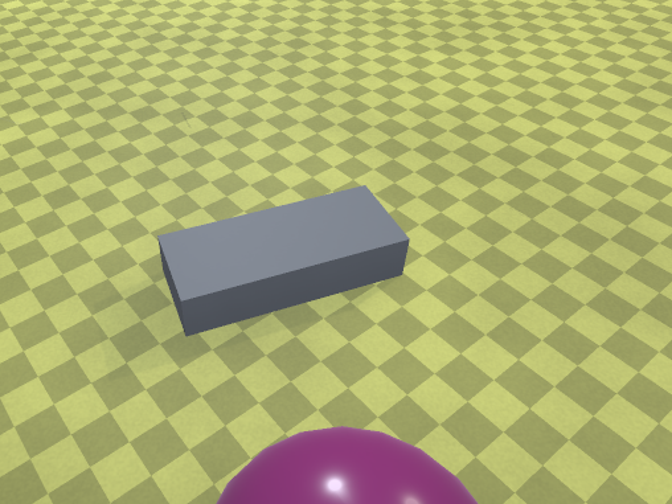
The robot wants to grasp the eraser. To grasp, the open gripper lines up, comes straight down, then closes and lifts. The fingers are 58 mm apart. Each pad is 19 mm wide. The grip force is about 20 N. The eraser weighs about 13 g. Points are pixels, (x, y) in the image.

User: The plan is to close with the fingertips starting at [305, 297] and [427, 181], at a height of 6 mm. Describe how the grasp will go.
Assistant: A finger hits the eraser on the way in.
